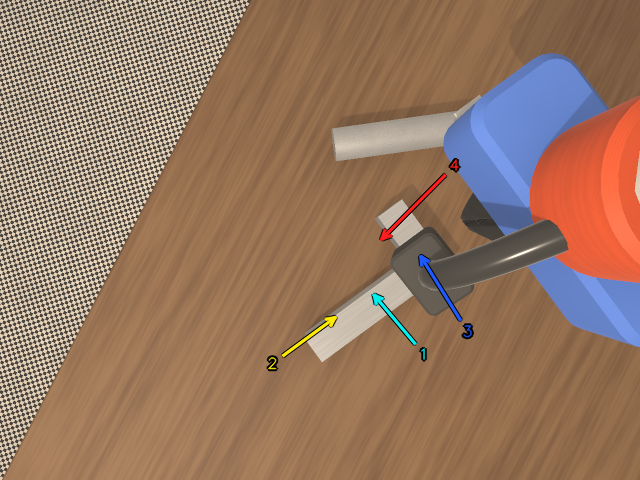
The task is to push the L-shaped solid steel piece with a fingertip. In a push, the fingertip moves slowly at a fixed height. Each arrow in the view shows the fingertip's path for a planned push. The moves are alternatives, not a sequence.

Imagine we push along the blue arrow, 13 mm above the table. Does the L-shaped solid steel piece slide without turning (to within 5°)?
No.

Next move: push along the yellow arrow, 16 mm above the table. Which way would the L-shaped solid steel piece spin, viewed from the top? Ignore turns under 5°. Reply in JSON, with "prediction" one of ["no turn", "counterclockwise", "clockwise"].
{"prediction": "no turn"}
